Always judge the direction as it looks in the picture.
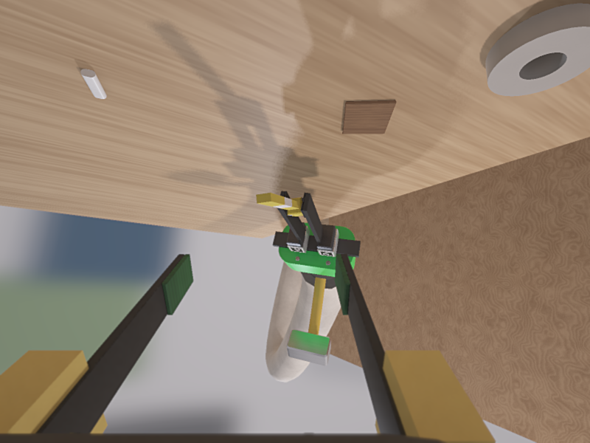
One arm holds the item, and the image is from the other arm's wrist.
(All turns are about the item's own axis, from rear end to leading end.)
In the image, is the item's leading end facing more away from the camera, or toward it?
toward
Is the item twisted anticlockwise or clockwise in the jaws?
anticlockwise
